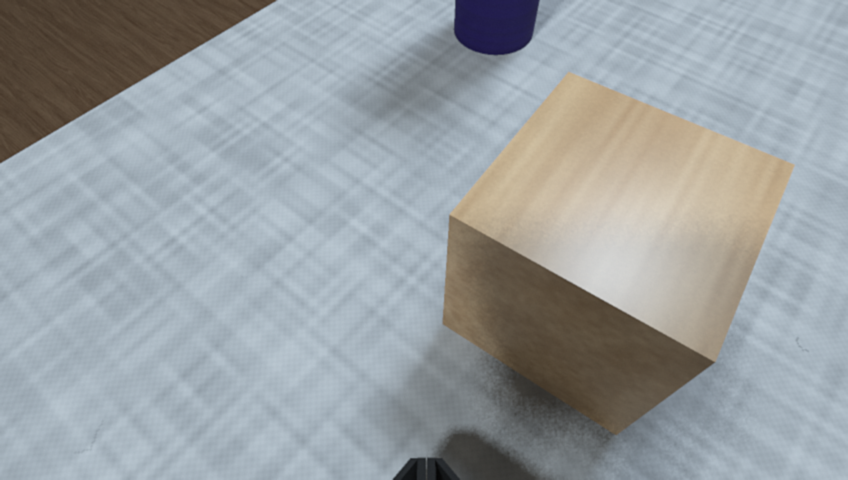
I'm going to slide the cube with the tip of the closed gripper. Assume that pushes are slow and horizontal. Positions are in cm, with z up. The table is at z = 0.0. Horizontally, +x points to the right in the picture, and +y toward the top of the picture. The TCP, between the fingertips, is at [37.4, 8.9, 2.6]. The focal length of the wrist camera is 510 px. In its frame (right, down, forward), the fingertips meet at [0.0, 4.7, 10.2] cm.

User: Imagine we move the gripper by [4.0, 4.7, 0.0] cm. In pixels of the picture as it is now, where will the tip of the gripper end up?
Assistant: [583, 270]

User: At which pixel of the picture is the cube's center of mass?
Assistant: [592, 256]

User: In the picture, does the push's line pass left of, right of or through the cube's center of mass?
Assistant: Through it

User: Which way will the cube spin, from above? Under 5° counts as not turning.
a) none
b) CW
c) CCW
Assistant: a

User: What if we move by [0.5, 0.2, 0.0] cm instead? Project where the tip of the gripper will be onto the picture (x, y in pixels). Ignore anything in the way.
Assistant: [451, 467]

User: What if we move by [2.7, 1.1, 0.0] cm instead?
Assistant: [555, 421]
